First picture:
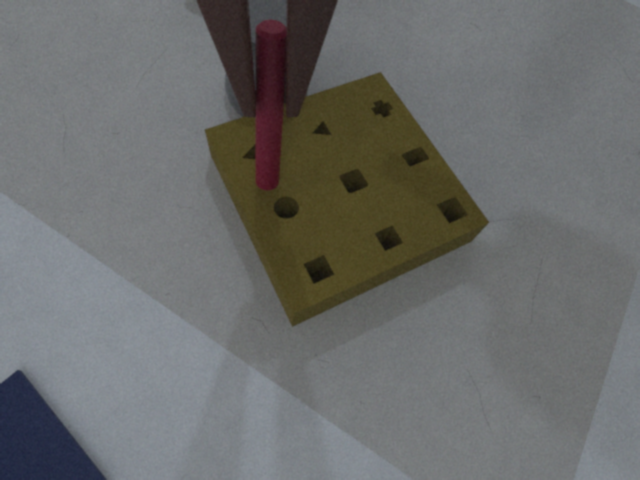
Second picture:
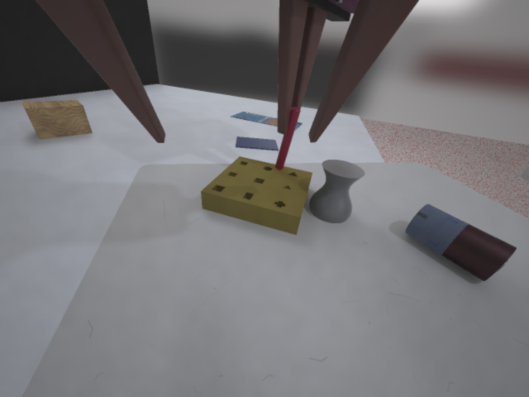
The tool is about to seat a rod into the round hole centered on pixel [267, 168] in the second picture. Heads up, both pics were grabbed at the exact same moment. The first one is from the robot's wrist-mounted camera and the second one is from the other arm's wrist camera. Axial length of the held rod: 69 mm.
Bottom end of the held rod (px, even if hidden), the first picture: [267, 183]
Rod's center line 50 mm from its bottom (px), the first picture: [270, 81]
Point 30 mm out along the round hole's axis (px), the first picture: [287, 166]
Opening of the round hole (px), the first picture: [286, 207]
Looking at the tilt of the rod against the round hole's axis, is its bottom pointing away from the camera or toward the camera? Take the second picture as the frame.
Away
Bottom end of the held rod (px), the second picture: [278, 168]
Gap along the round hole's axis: 0.0024 m
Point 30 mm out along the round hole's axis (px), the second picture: [270, 143]
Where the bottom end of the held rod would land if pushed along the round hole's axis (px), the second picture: [278, 169]
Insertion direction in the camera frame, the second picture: [-0.10, 0.83, 0.55]
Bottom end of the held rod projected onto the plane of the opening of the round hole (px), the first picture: [267, 186]
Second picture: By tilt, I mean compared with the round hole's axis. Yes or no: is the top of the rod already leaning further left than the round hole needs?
no
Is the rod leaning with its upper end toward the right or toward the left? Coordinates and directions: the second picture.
Its upper end is leaning toward the right.
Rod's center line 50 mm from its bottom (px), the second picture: [290, 127]
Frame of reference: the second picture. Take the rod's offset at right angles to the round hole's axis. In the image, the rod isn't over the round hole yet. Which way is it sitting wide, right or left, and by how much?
Right, 12.8 mm
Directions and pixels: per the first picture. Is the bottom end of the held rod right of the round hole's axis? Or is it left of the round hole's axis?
Left
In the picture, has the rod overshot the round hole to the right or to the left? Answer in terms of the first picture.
It has overshot to the left.
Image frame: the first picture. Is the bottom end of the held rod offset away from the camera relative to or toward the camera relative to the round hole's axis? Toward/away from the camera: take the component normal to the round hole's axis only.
Away
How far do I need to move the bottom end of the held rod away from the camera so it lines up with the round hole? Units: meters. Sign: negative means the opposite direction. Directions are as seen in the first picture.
-0.0102
